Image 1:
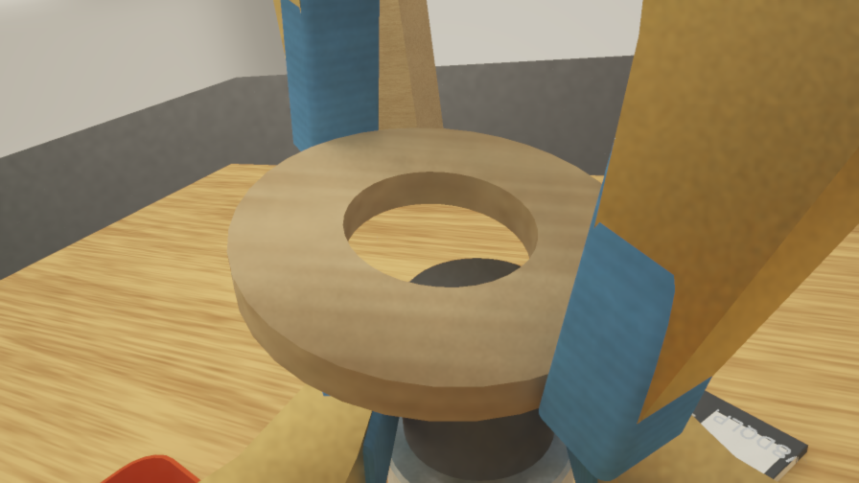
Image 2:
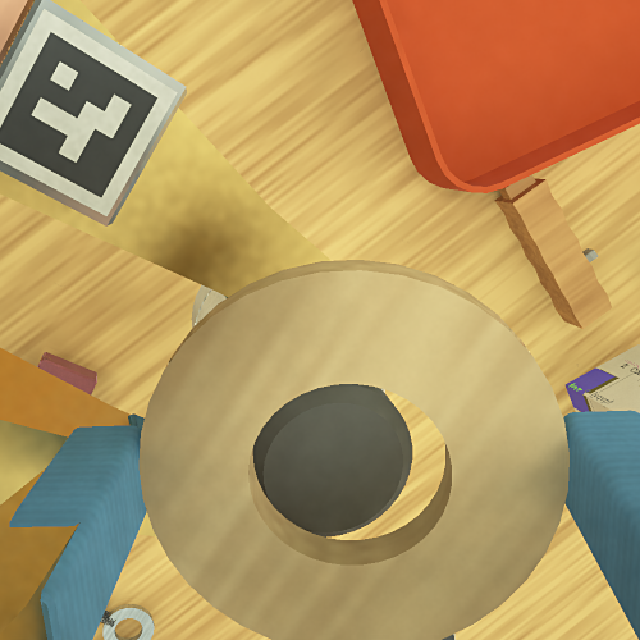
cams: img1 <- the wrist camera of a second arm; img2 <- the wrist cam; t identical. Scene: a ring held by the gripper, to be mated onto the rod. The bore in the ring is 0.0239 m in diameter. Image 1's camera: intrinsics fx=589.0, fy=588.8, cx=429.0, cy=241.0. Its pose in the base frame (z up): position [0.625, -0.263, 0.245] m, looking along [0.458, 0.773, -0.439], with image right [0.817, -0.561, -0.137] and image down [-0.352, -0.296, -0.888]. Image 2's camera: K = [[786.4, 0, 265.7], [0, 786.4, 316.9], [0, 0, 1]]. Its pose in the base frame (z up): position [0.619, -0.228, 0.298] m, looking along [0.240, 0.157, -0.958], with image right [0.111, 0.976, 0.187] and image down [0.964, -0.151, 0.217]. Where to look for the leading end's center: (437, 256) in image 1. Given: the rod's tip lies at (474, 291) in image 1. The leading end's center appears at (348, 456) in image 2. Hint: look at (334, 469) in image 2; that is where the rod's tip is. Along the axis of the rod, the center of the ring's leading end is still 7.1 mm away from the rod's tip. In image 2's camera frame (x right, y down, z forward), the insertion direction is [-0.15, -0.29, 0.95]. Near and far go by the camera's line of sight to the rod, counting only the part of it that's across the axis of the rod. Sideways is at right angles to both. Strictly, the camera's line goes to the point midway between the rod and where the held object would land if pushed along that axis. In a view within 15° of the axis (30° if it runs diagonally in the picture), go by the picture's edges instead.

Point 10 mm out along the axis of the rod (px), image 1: (473, 225)
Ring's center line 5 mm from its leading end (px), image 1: (440, 224)
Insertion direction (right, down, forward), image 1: [0.06, 0.89, 0.45]
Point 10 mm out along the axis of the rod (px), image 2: (352, 507)
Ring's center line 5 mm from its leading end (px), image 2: (349, 476)
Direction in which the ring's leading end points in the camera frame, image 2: [0.08, -0.30, 0.95]
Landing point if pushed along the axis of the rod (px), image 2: (335, 432)
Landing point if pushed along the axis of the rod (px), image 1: (440, 302)
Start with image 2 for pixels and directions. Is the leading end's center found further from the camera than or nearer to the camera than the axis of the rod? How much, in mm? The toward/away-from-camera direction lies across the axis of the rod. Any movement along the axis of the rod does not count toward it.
5 mm nearer
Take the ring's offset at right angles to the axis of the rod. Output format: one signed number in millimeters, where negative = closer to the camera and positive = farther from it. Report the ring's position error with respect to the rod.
-5
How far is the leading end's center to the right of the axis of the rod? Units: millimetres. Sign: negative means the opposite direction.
+2
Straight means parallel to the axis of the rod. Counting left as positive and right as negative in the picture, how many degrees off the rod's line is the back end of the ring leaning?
11.9°
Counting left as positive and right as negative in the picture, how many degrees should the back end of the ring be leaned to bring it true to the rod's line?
-11.9°
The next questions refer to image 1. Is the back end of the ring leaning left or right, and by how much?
Right, 6.8°
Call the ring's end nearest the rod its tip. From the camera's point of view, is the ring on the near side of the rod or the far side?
The near side.
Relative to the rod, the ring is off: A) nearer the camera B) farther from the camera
A
